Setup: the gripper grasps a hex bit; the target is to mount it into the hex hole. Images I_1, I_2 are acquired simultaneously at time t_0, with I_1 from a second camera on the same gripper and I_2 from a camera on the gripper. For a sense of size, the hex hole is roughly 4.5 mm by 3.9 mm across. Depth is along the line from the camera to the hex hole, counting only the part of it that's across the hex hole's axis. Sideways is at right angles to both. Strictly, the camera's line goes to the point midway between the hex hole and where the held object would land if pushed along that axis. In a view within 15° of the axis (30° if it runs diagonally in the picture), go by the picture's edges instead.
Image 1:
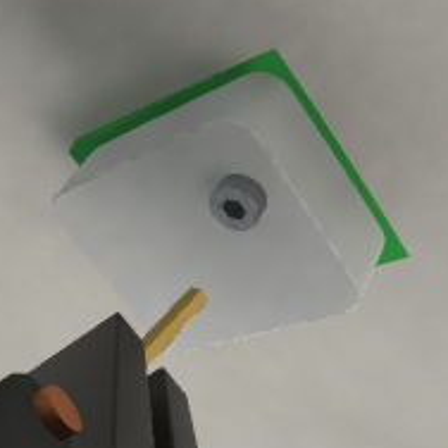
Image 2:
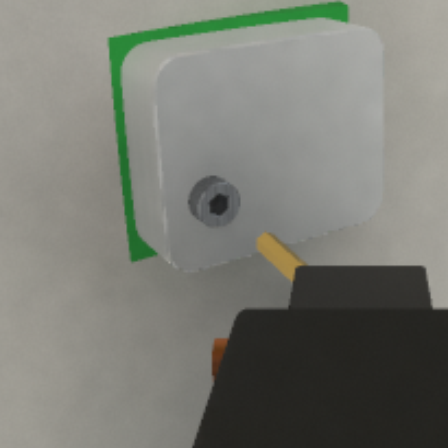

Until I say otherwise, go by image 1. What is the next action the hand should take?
Swing the hex bit's rear end 8° right and 4° away from the camera, pivoting on its tip. Shift the hex bit 2.7 mm left and 1.9 mm away from the camera. Then slide it straight in.
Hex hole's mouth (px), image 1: (232, 210)
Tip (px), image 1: (197, 296)
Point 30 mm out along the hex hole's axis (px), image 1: (158, 325)
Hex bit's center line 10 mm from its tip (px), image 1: (165, 331)
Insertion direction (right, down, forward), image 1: [0.47, -0.67, 0.58]
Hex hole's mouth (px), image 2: (220, 205)
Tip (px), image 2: (264, 240)
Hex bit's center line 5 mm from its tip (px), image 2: (279, 254)
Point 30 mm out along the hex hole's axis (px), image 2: (302, 259)
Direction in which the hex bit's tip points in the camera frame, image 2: [-0.59, -0.48, 0.65]
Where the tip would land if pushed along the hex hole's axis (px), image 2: (206, 202)
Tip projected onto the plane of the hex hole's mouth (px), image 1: (249, 212)
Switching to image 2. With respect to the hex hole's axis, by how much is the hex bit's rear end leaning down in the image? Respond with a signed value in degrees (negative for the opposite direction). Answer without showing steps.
6
